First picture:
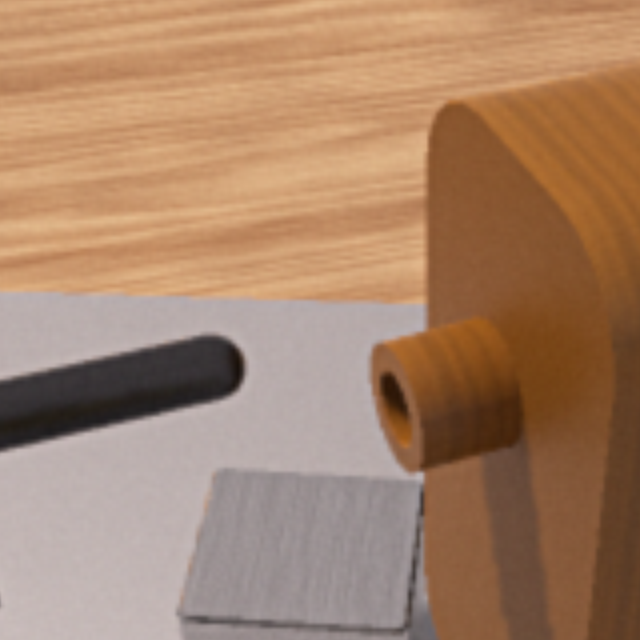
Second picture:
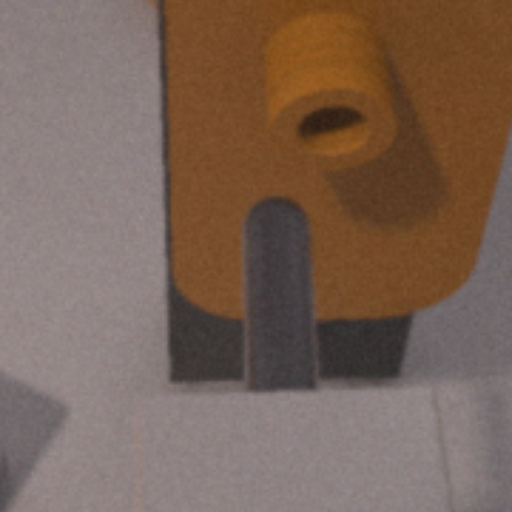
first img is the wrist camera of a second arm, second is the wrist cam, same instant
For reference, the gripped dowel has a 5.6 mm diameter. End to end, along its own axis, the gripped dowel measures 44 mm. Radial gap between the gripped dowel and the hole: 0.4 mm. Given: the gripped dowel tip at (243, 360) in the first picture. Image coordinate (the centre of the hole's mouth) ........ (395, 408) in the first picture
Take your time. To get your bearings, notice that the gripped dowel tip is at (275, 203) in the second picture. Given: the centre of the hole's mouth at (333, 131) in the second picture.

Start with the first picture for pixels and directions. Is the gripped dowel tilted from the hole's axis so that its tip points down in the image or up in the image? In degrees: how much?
down, 1°

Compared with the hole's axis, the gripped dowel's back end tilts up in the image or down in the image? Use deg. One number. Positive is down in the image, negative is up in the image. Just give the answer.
-1

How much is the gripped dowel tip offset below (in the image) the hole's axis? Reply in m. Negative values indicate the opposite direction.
-0.0070

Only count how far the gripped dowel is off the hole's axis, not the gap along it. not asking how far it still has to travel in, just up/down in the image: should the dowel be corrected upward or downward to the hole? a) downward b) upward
a

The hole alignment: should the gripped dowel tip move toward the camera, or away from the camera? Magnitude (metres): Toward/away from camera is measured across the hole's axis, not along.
toward, 0.0020 m

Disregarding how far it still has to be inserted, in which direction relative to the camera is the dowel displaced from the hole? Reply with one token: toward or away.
away
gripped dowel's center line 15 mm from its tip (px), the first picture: (64, 401)
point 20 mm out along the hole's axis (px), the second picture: (352, 320)
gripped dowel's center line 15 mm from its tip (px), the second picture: (281, 359)
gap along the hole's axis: 0.0111 m
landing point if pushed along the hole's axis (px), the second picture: (267, 101)
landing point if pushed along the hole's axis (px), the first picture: (367, 329)
